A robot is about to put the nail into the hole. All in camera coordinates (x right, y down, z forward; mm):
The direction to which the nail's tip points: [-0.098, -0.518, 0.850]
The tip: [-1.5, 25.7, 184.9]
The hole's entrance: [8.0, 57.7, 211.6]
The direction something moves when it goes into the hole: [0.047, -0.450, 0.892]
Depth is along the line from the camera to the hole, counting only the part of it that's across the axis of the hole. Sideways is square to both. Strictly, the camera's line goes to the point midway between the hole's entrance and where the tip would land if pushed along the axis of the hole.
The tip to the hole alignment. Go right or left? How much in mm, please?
right, 10.3 mm

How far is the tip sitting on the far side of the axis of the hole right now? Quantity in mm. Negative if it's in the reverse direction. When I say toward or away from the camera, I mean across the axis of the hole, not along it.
-40.3

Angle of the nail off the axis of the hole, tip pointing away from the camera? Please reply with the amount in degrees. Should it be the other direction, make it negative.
-4

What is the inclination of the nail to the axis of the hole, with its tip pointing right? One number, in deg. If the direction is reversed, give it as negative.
-8
